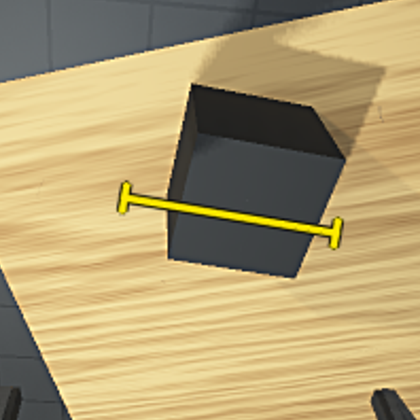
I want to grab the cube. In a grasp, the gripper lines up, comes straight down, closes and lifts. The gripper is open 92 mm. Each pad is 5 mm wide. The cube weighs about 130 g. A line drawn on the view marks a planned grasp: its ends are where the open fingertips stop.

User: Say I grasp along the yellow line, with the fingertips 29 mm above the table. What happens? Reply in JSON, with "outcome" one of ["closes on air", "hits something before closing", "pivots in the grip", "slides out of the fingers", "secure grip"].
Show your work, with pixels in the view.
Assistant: Open fingertips: (124, 197) and (335, 233)
Way in: clear.
The fingers overlap it by 23 mm from their tips.
Width at the pads: 52 mm
Once gripped, the pads press on it head-on.
Weight: about 130 g
Center of mass: (242, 180), 16 mm horizontally from the middle of where it's gripped
The pads can hold that.
Answer: {"outcome": "secure grip"}
